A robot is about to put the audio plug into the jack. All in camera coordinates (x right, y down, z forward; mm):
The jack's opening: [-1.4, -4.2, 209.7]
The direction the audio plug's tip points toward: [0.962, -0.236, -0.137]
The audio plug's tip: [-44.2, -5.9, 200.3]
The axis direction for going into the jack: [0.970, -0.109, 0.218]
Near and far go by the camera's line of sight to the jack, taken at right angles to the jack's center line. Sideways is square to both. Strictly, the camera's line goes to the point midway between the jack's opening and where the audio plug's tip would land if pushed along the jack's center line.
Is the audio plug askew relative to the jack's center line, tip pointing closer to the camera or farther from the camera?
closer
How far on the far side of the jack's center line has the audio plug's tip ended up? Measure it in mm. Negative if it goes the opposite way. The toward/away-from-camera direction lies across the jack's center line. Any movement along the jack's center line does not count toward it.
0
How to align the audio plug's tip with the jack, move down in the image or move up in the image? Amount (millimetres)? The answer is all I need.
6 mm down
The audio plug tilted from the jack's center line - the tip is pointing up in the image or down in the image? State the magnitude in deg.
8 degrees up
